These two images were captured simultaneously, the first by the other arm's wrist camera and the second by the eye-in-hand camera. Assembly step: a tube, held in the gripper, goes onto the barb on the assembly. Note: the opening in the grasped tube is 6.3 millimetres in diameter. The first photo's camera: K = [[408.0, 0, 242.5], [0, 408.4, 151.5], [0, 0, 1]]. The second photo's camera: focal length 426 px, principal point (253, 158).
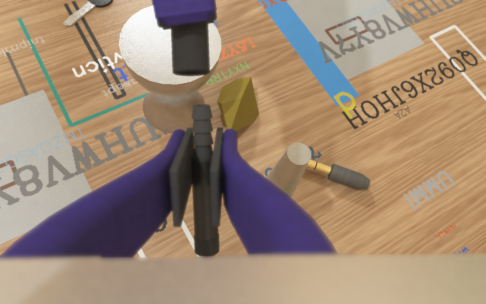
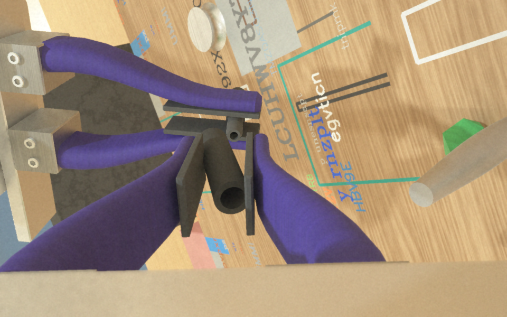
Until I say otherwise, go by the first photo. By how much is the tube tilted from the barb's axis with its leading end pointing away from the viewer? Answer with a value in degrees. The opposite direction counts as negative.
-13

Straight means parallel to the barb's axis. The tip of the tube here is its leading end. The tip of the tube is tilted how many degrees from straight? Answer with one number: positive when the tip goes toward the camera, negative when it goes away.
+13°

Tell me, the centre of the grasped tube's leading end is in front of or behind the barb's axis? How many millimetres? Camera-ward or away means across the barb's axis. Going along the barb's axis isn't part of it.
in front, 6.5 mm

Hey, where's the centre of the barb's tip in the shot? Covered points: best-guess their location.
(201, 105)

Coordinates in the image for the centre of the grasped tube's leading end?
(191, 73)

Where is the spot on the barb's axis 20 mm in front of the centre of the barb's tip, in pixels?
(198, 30)

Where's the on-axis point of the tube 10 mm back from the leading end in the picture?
(189, 34)

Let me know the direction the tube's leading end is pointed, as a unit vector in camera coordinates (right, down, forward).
[0.03, 1.00, 0.03]

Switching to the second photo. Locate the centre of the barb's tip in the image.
(233, 135)

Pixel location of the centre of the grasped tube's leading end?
(212, 141)

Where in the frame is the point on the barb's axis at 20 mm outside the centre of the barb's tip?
(231, 162)

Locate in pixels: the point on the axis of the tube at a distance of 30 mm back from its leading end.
(228, 186)

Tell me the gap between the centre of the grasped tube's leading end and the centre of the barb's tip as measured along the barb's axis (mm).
9.2 mm

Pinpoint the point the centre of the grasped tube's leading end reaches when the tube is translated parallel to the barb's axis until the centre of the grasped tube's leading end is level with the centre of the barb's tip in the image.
(214, 130)

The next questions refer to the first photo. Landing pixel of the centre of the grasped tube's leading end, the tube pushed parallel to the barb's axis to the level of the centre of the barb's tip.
(192, 109)

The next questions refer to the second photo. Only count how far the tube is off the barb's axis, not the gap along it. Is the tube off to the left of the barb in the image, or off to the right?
It's off to the left.
